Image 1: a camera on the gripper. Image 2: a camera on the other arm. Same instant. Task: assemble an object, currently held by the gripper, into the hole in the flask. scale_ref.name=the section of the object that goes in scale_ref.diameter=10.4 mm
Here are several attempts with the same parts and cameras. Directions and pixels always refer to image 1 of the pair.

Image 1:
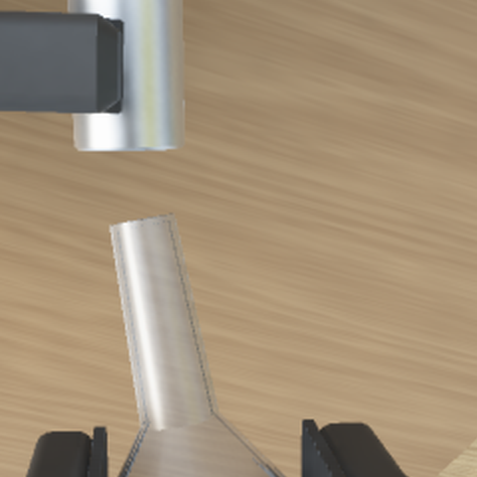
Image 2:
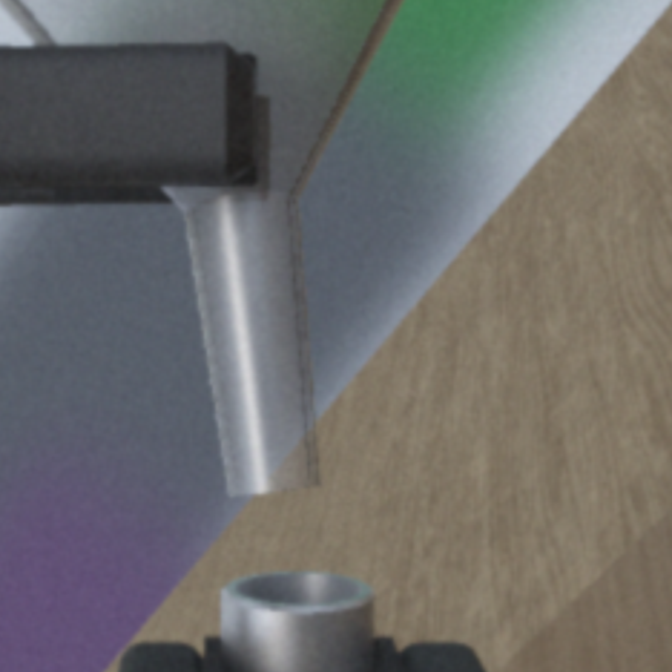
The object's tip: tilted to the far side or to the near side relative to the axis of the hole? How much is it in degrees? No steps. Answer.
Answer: far side, 7°
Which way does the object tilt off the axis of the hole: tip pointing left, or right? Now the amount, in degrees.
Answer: left, 9°
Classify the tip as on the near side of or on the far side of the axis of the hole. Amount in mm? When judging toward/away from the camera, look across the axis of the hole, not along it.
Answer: near side, 2.2 mm
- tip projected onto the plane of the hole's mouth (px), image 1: (139, 149)

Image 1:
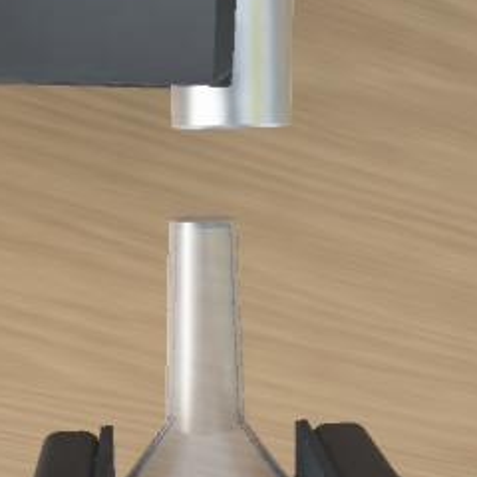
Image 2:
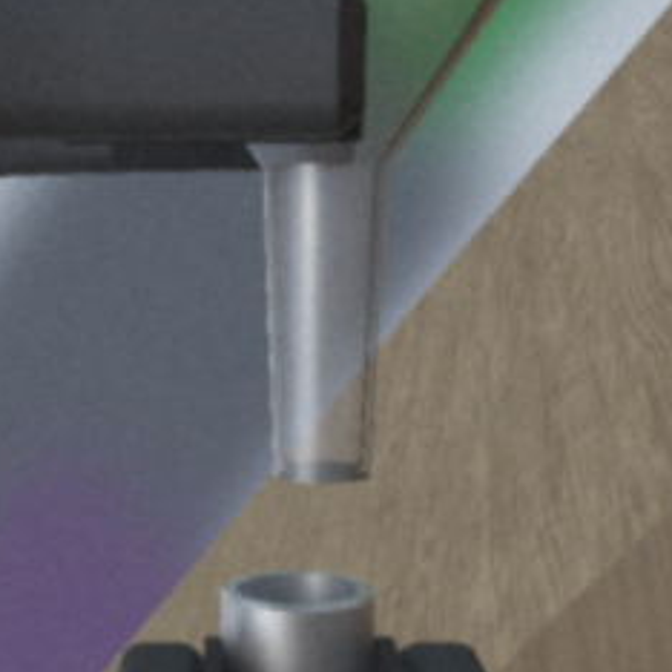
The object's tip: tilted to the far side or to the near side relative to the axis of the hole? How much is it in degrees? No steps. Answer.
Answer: 0°
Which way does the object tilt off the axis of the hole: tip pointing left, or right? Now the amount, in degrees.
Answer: 0°
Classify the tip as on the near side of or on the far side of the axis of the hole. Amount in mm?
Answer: far side, 1.8 mm
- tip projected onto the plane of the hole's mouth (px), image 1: (201, 127)

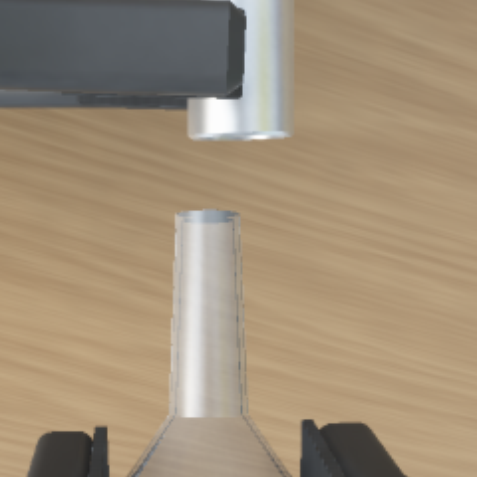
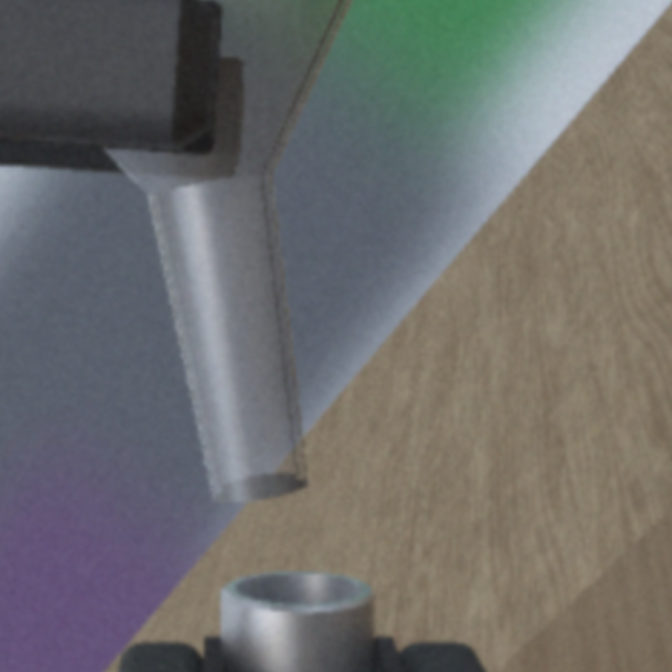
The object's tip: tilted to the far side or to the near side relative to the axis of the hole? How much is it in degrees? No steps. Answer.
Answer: far side, 9°
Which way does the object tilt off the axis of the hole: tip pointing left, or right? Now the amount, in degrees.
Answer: right, 1°
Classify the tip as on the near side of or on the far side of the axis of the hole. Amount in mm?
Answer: near side, 3.6 mm
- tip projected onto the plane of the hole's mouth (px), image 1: (206, 137)

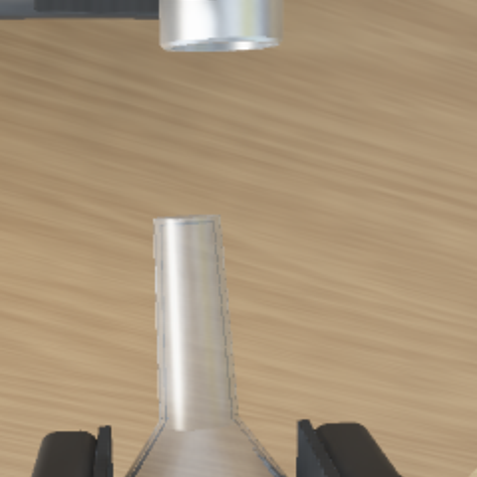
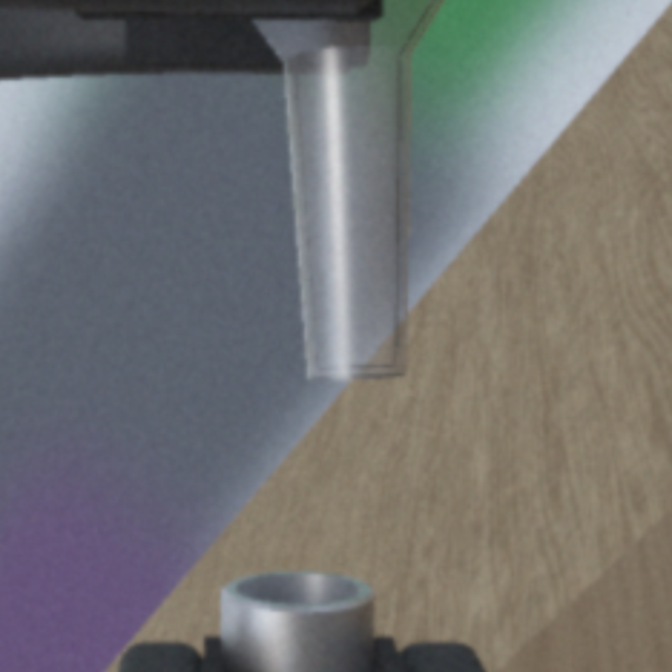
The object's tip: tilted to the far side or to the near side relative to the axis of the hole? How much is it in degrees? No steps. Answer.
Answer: far side, 2°
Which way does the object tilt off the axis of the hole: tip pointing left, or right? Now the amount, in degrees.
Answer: left, 2°
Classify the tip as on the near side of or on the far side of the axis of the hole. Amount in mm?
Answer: far side, 4.6 mm
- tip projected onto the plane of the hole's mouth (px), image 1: (181, 51)

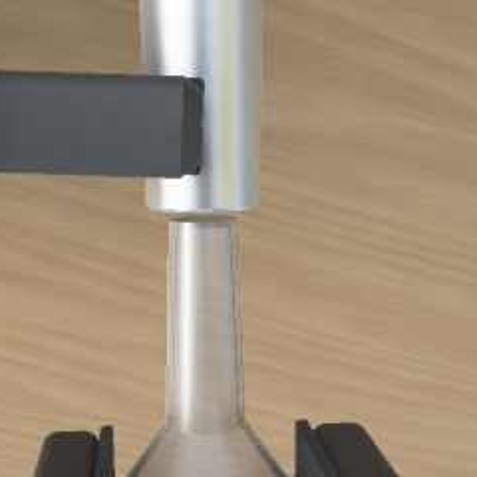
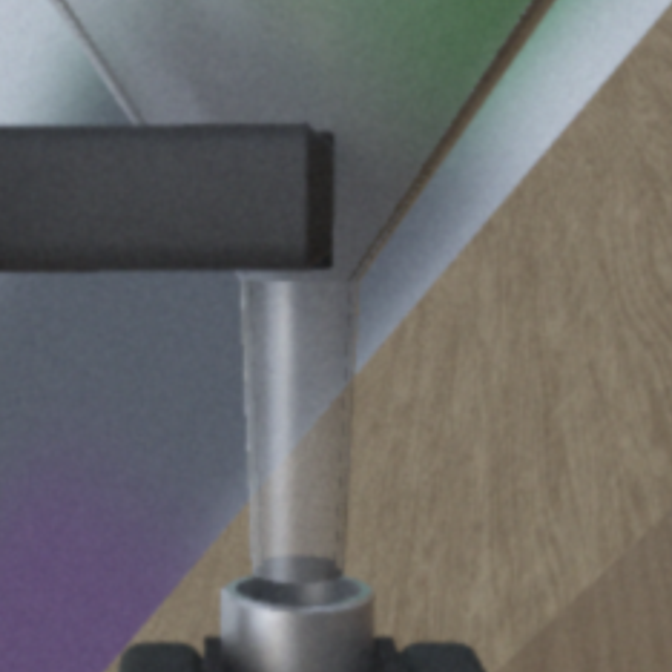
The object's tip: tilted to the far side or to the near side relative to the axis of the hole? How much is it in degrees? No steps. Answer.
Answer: 0°
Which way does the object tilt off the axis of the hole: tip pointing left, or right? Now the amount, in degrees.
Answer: 0°
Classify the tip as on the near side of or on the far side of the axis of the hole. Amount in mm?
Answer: 0.0 mm
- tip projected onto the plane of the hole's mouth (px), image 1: (202, 206)
